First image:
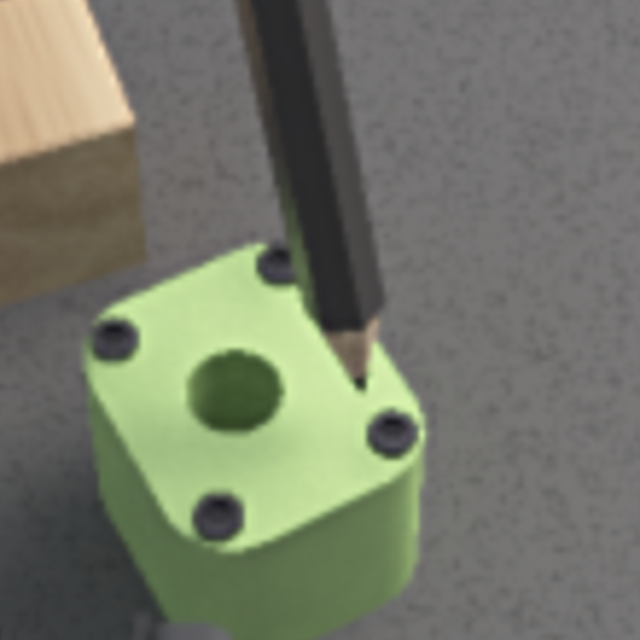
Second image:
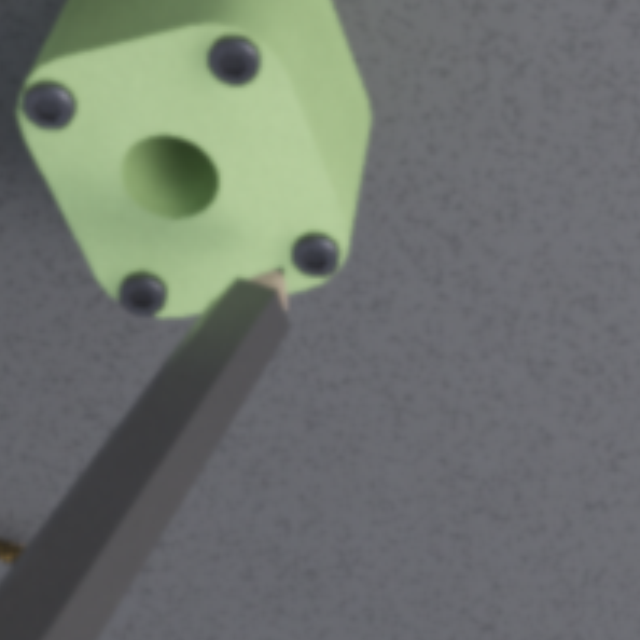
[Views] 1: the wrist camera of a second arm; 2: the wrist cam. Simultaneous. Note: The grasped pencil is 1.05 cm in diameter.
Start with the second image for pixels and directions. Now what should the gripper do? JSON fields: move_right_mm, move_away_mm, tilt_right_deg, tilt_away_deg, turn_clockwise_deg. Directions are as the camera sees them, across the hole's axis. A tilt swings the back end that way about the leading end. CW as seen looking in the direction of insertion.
{"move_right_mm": -17.1, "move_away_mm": -3.6, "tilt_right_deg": 10, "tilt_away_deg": 10, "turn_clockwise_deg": 0}
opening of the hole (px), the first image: (234, 391)
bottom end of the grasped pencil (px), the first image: (361, 390)
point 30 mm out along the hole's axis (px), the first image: (227, 259)
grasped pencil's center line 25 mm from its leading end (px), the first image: (332, 249)
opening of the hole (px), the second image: (170, 177)
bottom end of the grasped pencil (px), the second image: (280, 270)
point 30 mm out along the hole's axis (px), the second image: (125, 308)
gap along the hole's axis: 8.5 mm
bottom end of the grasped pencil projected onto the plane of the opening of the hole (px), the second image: (288, 235)
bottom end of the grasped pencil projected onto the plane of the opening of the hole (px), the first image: (360, 425)
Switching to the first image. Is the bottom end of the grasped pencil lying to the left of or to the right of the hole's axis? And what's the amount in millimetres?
right, 16.6 mm
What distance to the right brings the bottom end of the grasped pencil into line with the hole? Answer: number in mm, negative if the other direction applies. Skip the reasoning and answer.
-16.6
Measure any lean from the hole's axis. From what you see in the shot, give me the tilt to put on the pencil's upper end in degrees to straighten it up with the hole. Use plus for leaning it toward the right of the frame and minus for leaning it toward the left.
9°
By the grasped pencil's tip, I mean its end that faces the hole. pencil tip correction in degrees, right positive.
-9
